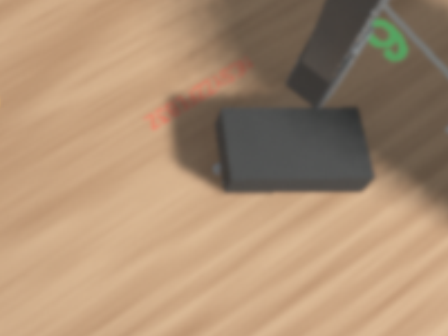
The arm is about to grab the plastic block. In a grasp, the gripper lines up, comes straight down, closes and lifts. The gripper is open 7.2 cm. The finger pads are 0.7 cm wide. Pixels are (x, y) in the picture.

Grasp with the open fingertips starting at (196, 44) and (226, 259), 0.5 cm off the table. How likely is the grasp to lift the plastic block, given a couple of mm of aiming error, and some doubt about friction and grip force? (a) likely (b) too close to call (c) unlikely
b
